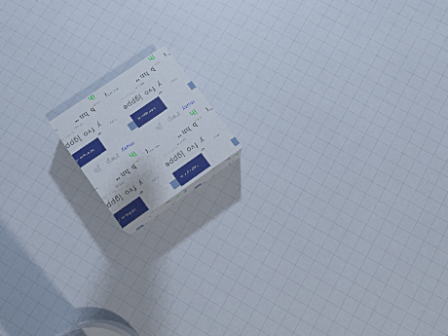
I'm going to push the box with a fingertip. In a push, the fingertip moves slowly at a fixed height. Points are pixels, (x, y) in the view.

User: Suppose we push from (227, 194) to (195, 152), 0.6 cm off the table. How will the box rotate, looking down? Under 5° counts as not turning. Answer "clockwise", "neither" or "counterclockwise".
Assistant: counterclockwise

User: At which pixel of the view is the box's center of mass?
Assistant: (147, 140)
